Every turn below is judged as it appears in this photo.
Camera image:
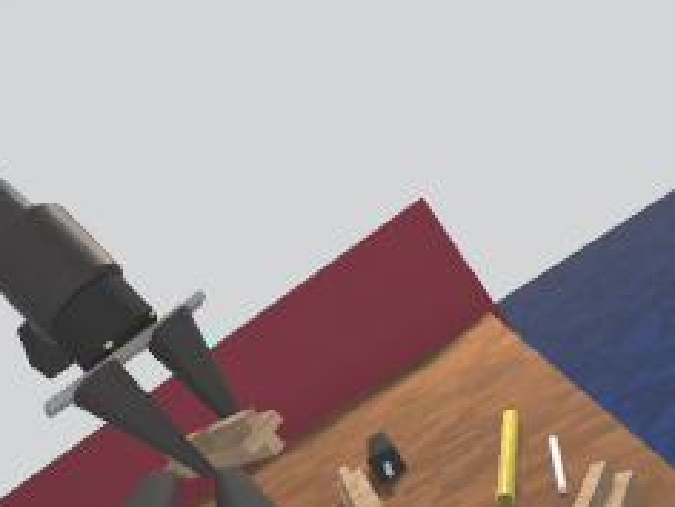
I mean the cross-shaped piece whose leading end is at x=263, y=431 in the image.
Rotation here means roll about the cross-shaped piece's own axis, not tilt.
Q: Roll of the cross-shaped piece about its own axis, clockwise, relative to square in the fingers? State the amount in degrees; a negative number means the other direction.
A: -6
